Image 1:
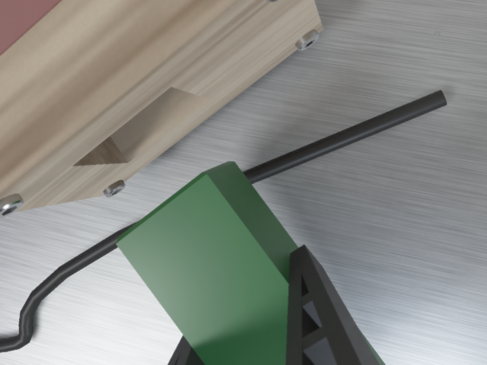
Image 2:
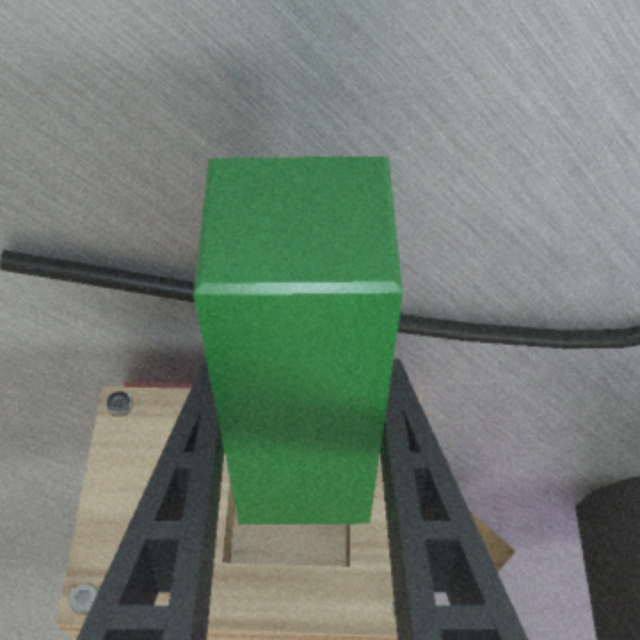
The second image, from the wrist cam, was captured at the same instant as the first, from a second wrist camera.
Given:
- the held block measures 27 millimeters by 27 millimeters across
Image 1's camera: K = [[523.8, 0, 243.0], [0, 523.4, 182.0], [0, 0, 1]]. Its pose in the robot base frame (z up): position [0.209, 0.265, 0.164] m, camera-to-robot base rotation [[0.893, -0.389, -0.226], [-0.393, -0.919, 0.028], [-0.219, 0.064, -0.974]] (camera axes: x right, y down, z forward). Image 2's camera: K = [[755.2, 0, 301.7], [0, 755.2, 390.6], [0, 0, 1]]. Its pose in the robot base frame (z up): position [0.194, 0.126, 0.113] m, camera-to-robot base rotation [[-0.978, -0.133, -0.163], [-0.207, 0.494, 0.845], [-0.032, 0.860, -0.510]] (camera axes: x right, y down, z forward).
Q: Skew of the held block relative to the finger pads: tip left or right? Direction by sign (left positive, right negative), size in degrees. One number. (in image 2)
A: -1
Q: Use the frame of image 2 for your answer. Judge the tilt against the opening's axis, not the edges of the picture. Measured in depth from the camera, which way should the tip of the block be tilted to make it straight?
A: Away from the camera
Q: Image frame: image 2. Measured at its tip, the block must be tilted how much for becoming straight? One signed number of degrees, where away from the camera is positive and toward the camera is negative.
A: +4°
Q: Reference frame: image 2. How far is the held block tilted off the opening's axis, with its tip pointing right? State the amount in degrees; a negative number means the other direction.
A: 1
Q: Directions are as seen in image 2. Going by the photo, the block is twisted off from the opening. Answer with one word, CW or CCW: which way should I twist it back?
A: CW
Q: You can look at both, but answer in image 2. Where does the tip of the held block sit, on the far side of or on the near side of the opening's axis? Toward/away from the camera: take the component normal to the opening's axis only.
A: Far side
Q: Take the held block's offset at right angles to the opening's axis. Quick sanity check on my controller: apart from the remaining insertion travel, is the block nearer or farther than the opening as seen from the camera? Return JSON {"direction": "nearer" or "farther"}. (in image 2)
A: {"direction": "farther"}
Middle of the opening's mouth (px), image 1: (146, 129)
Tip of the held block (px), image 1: (177, 196)
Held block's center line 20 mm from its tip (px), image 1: (226, 262)
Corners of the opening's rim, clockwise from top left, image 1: (71, 166), (171, 86), (209, 99), (128, 162)
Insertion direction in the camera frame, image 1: [-0.57, -0.82, 0.07]
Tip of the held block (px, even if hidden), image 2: (304, 468)
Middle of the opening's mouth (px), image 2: (288, 505)
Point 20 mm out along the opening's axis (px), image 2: (287, 469)
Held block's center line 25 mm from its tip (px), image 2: (302, 404)
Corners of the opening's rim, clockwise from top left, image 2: (232, 448), (349, 451), (349, 566), (222, 562)
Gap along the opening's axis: 17.2 mm
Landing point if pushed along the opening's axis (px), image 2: (304, 499)
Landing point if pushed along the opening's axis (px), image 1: (138, 138)
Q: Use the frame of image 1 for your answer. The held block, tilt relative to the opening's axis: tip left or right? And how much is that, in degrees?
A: 2° left
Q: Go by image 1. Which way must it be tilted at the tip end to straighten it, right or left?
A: right
